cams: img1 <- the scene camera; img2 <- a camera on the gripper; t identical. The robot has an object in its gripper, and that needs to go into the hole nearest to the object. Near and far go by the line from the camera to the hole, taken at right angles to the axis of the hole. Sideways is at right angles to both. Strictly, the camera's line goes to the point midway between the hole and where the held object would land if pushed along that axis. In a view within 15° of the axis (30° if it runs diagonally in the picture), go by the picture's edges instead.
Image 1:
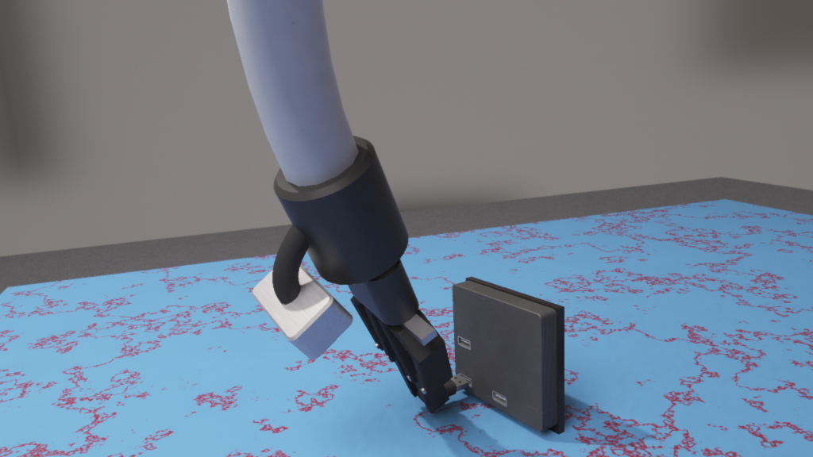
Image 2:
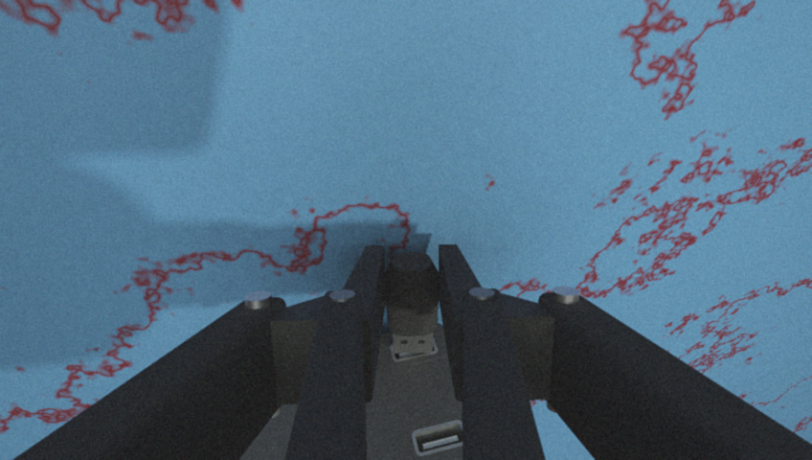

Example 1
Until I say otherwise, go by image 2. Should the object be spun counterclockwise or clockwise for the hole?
Counterclockwise
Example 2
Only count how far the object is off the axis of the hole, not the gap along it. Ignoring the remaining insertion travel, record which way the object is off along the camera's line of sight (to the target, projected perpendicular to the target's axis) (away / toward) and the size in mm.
Toward, 0.8 mm
